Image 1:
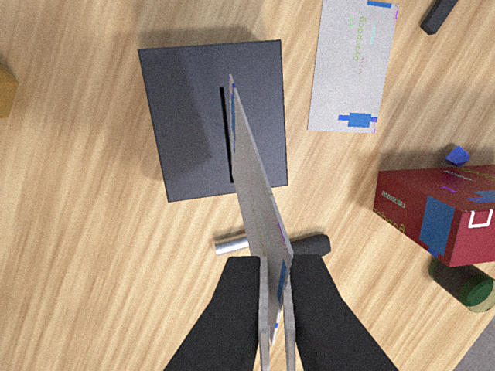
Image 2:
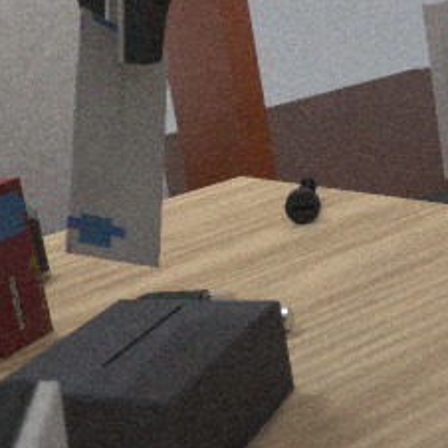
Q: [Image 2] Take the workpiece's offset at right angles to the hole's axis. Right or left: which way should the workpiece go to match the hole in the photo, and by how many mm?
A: Right, 5.1 mm
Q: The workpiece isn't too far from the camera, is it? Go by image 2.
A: No, it isn't.
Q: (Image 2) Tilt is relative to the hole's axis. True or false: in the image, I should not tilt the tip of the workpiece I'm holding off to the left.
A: True
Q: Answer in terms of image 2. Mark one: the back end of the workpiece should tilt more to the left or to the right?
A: left
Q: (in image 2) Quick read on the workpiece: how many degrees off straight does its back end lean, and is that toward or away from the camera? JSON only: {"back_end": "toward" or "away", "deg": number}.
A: {"back_end": "away", "deg": 21}
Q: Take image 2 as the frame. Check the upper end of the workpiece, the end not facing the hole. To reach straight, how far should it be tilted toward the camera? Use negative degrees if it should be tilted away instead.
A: 21°
